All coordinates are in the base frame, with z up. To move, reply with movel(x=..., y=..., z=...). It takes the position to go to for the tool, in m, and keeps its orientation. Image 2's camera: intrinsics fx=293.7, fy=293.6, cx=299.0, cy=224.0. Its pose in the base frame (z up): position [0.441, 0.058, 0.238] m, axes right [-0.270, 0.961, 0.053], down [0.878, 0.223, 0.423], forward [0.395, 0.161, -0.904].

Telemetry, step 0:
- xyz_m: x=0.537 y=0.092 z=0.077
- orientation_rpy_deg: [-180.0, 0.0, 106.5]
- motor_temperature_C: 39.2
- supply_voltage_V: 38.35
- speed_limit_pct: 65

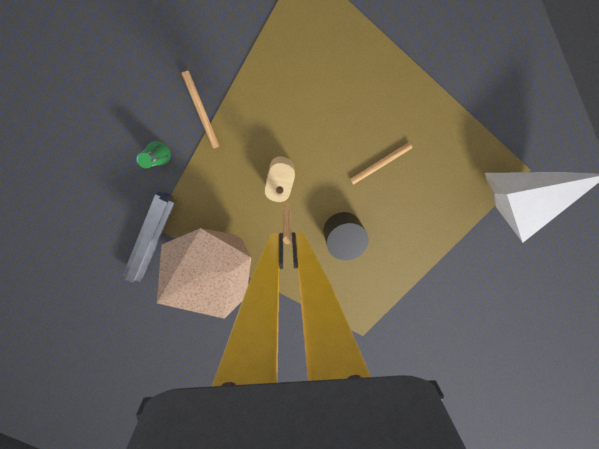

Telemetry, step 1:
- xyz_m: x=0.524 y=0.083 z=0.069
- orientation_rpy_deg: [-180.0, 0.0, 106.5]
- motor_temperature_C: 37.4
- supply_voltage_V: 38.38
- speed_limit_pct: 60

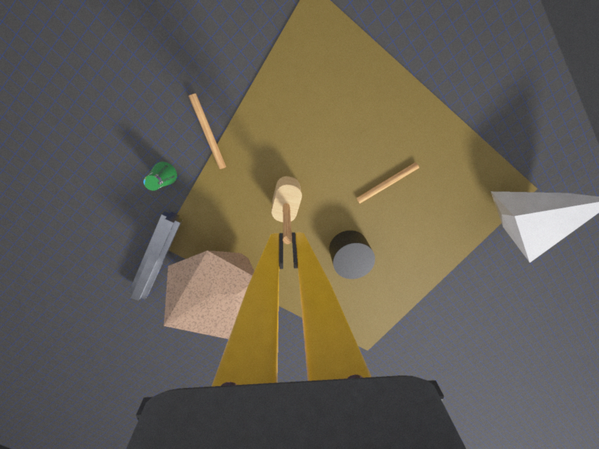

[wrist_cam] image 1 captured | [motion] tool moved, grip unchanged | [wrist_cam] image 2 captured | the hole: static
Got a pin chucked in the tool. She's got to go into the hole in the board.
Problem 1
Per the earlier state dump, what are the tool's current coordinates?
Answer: x=0.524 y=0.083 z=0.069

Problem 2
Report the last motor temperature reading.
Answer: 37.4 C

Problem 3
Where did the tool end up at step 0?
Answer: x=0.537 y=0.092 z=0.077

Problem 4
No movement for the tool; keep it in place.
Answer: movel(x=0.524, y=0.083, z=0.069)
